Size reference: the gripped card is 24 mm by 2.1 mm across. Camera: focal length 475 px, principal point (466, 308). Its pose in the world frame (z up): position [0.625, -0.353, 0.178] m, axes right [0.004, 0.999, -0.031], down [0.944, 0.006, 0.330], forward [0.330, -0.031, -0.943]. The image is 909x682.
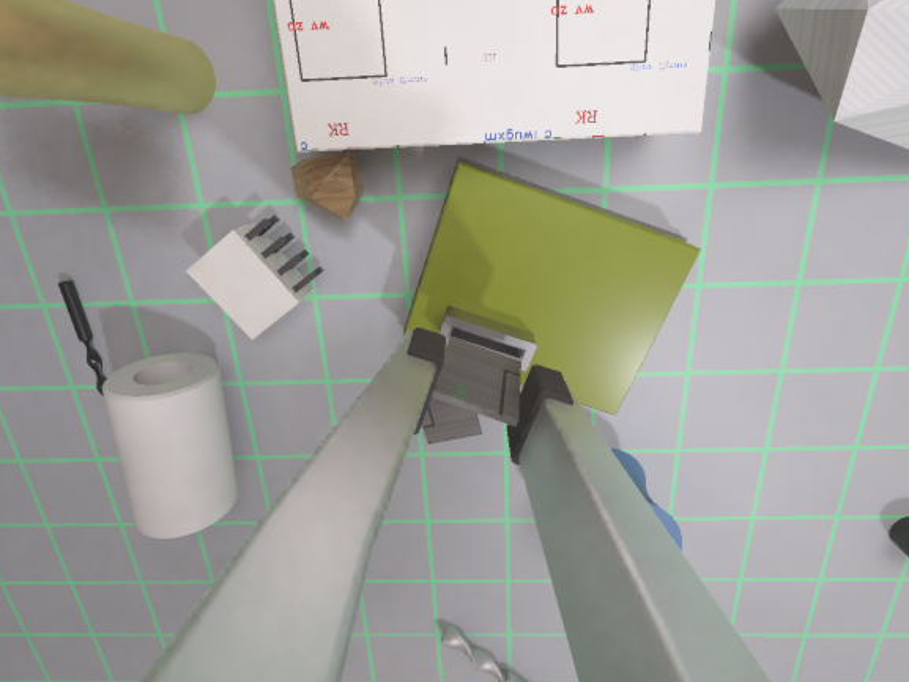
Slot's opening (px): (486, 343)
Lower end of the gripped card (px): (485, 351)
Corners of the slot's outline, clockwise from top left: (452, 328), (523, 351), (520, 359), (449, 336)
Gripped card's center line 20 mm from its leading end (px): (478, 384)
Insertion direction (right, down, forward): [0.03, -0.33, 0.94]
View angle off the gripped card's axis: 28 degrees
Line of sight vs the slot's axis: 24 degrees
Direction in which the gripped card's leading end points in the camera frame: [0.13, -0.38, 0.92]
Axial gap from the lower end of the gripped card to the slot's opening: 8.0 mm
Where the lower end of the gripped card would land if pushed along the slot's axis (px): (484, 341)
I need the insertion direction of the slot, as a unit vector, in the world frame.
[0.00, 0.00, -1.00]
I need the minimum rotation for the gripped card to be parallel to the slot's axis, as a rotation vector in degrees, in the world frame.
[-6, -3, 0]
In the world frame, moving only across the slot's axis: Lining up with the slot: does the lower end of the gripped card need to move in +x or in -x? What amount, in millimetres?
0.8 mm +x
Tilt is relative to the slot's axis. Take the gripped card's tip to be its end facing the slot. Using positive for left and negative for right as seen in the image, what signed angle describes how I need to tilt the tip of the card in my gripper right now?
6°
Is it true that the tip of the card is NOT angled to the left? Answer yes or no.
yes
